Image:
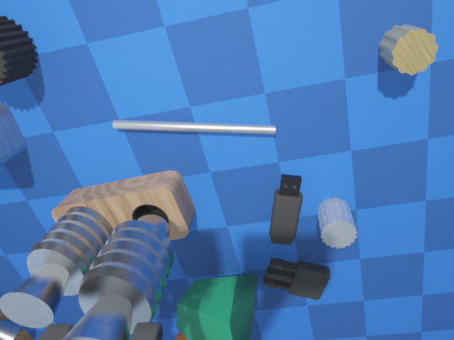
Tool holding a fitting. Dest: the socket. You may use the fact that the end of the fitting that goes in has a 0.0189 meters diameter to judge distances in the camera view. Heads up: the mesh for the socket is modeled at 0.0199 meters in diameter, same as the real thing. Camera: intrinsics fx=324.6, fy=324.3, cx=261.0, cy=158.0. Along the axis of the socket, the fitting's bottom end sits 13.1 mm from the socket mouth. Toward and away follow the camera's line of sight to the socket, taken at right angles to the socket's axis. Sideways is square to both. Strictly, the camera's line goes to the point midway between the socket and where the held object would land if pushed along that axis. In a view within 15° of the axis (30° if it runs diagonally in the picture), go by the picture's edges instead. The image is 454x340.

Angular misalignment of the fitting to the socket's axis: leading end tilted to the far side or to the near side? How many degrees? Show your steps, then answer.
Leading end at (153,228)
50 mm back along its center line: (116,304)
If it were straight, that would be at (111,307)
The difference has a component of 5.0 px to the near side
At about 1.58 px/mm, that's 5.0 / 1.58 = 3.2 mm
Its back end leans asin(3.2 / 50) = 4° that way, so its leading end points to the far side
Answer: far side, 4 degrees

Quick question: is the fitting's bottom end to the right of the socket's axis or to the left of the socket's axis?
right

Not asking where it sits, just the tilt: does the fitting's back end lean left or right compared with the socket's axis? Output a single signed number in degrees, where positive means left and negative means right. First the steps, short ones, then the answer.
Leading end at (153,228)
50 mm back along its center line: (116,304)
If it were straight, that would be at (111,307)
The difference has a component of 3.0 px right
At about 2.51 px/mm, that's 3.0 / 2.51 = 1.2 mm
Its back end leans asin(1.2 / 50) = 1° that way, so its leading end points left
Answer: -1

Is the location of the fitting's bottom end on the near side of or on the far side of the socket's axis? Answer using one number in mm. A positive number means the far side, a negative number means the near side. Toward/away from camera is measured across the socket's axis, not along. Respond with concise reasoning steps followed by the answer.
Leading end at (153,228), socket at (150,219)
Gap along the axis ≈ 13.1 mm
Pushed straight in, it lands at (160,213)
Its miss has a component of 10.0 px to the near side
Scale that way ≈ 1.32 px/mm
Offset = 10.0 / 1.32 = 7.6 mm
Answer: -7.6
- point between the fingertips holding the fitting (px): (106,328)
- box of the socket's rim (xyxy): [133, 205, 167, 232]
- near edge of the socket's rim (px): (156,208)
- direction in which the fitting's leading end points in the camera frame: [-0.01, -0.42, 0.91]
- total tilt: 4 degrees
